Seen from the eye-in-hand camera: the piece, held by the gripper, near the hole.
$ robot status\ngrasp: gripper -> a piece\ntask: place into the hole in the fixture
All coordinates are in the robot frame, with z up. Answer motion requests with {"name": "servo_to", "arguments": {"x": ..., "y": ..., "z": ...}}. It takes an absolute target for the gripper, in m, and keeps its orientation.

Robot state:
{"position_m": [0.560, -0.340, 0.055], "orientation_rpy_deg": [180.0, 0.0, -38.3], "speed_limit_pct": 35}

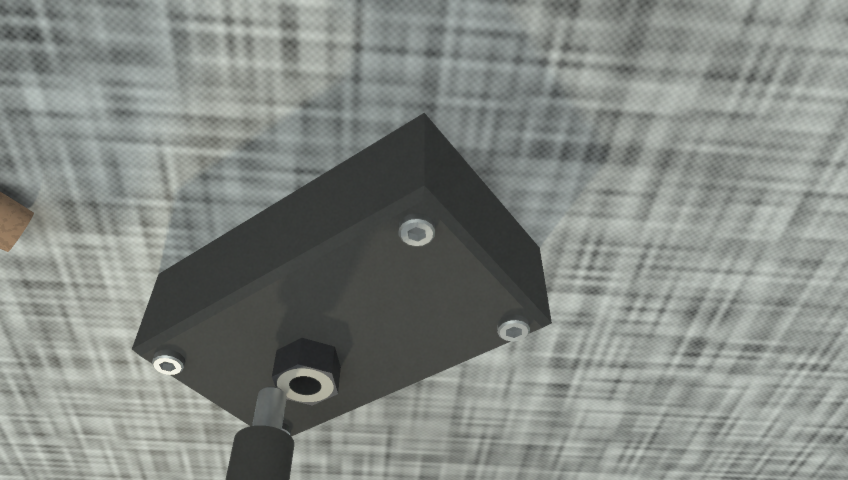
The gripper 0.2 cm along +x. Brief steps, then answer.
Now at [0.560, -0.340, 0.055]
Move by [0.002, 0.000, 0.000]
x: 0.560 + 0.002 = 0.562
y: -0.340 + 0.000 = -0.340
z: 0.055 + 0.000 = 0.055
Answer: {"name": "servo_to", "arguments": {"x": 0.562, "y": -0.340, "z": 0.055}}

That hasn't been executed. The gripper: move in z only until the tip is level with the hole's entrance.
{"name": "servo_to", "arguments": {"x": 0.560, "y": -0.340, "z": 0.055}}
